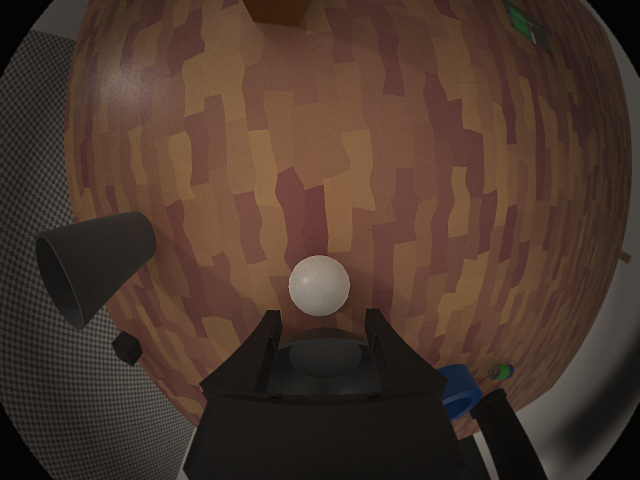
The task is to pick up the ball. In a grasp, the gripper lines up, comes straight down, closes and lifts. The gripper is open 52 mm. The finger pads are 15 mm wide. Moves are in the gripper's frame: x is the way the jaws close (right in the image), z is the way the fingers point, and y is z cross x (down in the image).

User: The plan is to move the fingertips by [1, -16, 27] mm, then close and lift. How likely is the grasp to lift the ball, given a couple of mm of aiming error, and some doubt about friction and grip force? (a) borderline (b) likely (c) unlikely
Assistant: a
